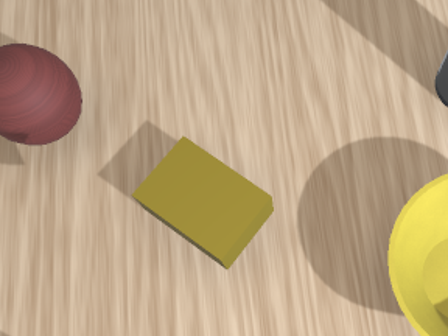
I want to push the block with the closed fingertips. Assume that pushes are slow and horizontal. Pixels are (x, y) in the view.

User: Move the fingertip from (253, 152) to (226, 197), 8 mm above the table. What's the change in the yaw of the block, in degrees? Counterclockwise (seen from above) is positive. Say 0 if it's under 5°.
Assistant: -34
